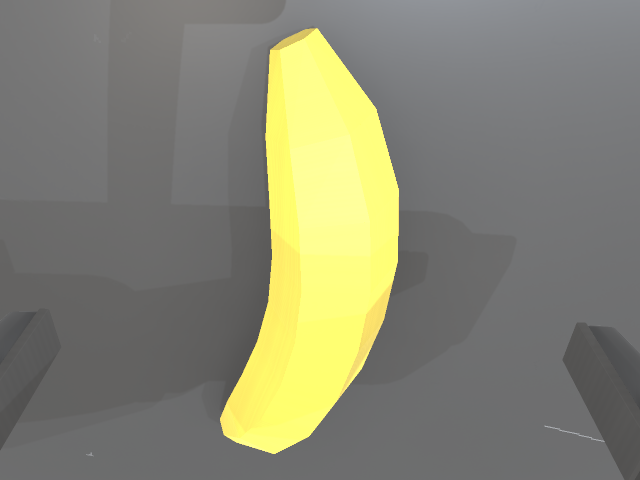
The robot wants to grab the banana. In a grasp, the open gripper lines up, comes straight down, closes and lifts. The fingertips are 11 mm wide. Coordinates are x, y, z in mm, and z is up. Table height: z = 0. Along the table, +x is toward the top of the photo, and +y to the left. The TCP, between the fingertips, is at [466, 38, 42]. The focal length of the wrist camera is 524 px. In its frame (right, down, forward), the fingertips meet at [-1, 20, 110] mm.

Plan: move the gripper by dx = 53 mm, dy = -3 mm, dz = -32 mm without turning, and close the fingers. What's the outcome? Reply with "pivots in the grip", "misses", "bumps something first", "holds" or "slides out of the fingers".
slides out of the fingers

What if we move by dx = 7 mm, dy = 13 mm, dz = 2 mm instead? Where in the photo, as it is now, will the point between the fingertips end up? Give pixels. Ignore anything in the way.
[249, 315]

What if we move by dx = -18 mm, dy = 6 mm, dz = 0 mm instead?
[287, 391]

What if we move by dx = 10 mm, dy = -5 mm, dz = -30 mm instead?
[334, 221]

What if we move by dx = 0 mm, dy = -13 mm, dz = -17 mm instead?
[367, 285]

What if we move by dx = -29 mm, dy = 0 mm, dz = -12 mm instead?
[314, 383]

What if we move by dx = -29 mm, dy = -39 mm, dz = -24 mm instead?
[455, 354]

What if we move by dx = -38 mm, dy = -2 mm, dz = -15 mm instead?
[322, 398]
